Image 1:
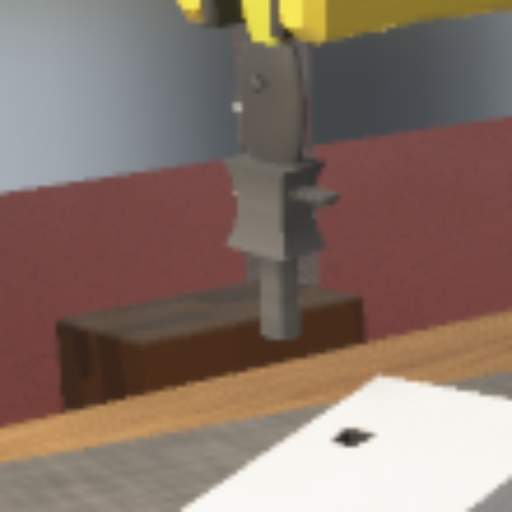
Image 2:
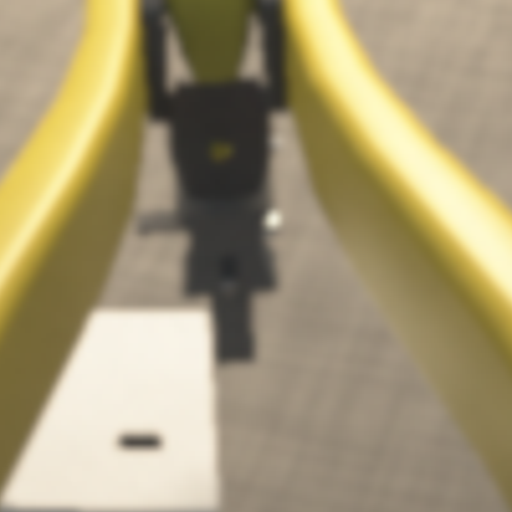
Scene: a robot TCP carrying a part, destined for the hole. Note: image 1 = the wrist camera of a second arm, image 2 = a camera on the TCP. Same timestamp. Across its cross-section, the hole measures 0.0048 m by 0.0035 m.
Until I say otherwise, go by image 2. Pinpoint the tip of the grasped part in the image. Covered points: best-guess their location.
[234, 356]
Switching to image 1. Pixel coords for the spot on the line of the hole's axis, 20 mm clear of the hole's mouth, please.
[315, 281]
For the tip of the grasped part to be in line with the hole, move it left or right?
Right
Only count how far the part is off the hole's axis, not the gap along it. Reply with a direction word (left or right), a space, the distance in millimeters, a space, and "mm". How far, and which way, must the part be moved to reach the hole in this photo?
right 5 mm
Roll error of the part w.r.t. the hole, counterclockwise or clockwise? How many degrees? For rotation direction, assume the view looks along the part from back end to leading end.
Hard to tell from this view: somewhere between 21° clockwise and 15° counterclockwise. I'd look again from closer, or from another side.
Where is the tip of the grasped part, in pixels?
[279, 335]
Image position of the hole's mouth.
[352, 437]
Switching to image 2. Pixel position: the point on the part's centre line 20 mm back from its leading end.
[224, 202]
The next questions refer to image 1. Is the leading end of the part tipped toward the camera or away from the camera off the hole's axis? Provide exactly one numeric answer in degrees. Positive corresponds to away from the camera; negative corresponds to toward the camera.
-3
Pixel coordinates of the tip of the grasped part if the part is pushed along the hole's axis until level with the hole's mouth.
[300, 420]
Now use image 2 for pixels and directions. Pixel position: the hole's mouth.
[139, 440]
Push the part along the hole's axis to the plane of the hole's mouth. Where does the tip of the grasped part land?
[230, 446]
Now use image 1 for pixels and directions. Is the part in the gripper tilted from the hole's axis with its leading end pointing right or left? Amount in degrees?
Left, 11°
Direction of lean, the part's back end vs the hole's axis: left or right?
Right
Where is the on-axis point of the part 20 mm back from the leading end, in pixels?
[274, 169]
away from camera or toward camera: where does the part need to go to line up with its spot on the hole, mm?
toward camera, 8 mm
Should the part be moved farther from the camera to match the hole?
No
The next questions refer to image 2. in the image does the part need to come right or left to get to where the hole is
left
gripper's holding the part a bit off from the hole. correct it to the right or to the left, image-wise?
to the left
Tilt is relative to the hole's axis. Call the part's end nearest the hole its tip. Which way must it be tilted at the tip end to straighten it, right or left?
left
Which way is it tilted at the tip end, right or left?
right
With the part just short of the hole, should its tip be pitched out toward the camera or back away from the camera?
Out toward the camera
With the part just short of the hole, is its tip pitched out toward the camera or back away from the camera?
Back away from the camera
